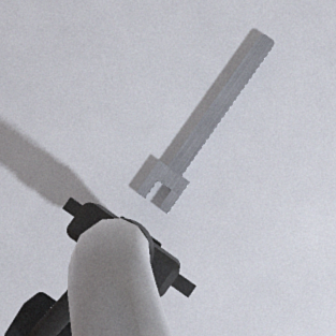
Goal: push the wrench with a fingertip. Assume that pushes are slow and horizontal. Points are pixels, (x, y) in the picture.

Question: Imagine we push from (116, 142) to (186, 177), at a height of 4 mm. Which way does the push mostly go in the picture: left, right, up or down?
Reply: right

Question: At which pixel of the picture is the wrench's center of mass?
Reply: (205, 128)

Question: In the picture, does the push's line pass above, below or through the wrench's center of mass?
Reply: Below it

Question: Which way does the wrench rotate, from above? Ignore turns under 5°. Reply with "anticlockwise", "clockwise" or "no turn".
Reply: anticlockwise
